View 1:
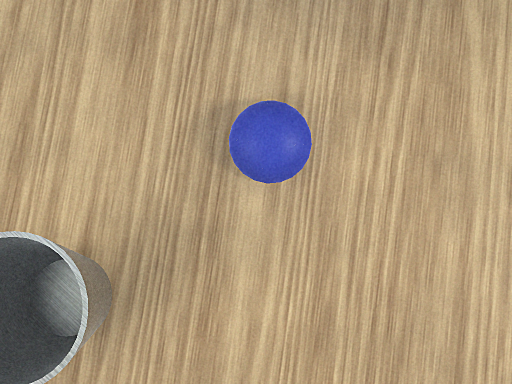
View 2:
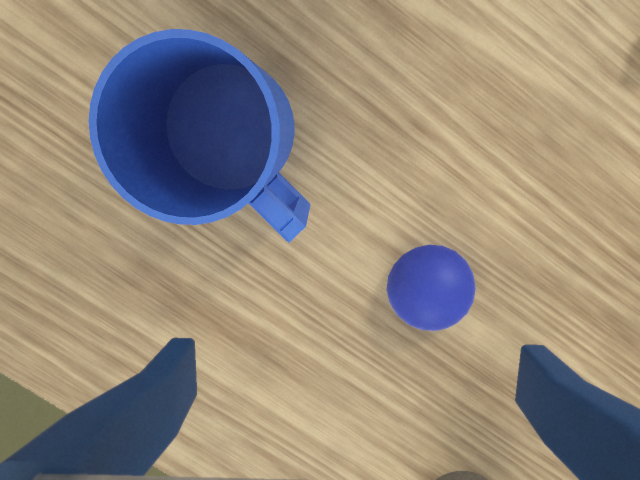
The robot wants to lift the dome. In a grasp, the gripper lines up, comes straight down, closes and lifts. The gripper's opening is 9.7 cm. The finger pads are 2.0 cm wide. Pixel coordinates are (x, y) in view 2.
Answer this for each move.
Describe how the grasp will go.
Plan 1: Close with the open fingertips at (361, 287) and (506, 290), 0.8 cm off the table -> It's held firmly, and lifts cleanly.
